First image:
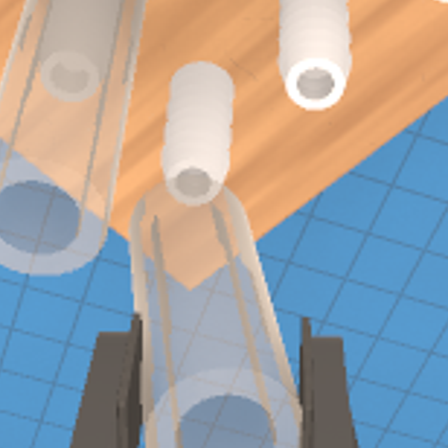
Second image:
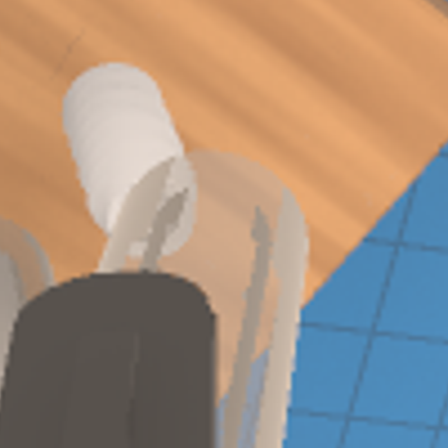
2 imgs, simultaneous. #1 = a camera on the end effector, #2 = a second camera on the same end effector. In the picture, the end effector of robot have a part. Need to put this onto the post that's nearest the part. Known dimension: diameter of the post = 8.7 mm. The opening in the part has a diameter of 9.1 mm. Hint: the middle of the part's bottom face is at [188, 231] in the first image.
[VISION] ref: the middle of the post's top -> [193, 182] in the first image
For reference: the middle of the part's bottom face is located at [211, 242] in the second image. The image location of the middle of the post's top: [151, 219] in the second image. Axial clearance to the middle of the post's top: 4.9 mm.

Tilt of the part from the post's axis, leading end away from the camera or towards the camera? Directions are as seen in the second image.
Away
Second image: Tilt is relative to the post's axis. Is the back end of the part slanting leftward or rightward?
It slants leftward.
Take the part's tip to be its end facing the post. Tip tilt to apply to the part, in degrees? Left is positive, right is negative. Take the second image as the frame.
+12°
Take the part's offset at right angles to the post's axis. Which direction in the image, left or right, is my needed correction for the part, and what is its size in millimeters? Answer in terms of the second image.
Left, 3.6 mm
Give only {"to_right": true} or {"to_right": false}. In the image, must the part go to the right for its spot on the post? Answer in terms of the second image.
{"to_right": false}
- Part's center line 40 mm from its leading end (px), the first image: [216, 387]
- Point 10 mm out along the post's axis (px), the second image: [172, 276]
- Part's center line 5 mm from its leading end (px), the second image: [205, 265]
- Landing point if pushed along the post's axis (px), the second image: [200, 215]
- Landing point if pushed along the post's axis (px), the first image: [190, 207]
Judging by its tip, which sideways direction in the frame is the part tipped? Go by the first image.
Left
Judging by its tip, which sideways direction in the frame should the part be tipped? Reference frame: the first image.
Right
